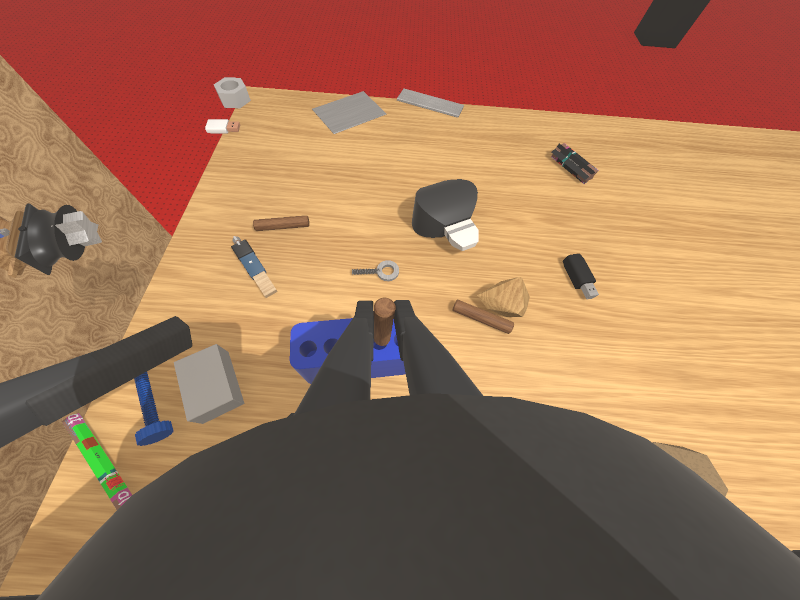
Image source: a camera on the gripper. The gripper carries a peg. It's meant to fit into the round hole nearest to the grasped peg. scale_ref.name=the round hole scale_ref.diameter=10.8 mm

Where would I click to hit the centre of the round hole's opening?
(379, 341)

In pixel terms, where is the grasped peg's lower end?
(382, 338)

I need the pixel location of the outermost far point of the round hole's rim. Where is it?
(379, 333)

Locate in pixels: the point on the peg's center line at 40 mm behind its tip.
(384, 313)

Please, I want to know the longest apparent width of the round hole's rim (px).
17 px

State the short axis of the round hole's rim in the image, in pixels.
16 px

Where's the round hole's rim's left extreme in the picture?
(370, 341)

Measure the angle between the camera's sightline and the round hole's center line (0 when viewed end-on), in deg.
19°

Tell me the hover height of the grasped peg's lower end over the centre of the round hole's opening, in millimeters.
4.9 mm

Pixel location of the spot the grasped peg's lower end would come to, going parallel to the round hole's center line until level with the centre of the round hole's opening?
(381, 340)

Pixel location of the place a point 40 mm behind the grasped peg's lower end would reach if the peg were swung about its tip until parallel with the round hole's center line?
(382, 311)

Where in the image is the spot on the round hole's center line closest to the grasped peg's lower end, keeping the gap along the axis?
(379, 339)

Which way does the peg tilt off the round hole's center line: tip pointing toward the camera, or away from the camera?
away

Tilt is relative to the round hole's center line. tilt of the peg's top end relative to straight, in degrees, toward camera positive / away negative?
+2°
